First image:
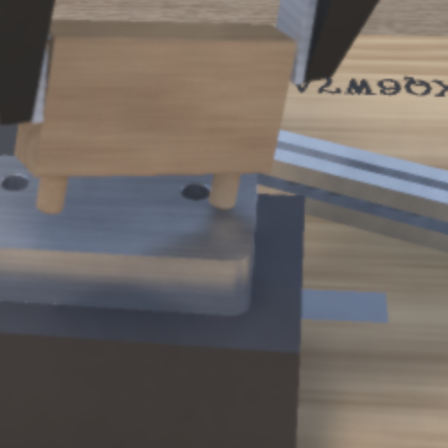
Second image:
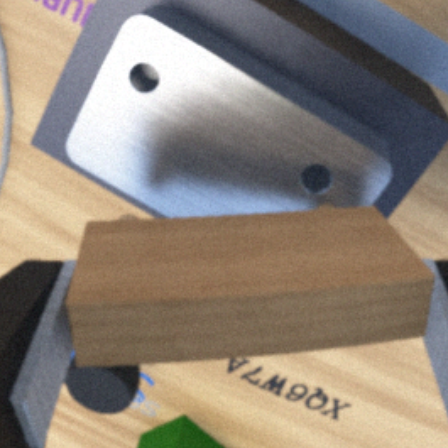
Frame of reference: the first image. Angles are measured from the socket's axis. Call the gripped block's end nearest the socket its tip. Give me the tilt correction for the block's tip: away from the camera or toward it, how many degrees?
Away from the camera, 11°
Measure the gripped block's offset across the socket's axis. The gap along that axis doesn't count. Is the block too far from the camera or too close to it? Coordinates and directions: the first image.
Too close to the camera, by 16.8 mm.
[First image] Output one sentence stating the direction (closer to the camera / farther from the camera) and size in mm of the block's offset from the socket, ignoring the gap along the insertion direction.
The block is 16.8 mm closer to the camera.
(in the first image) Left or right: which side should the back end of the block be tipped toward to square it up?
Left
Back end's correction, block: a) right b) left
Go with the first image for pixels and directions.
b
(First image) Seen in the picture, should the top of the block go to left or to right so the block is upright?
left
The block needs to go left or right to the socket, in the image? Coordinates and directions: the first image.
Left
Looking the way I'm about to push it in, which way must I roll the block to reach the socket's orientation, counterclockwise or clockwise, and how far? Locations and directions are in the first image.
Clockwise, 30°.
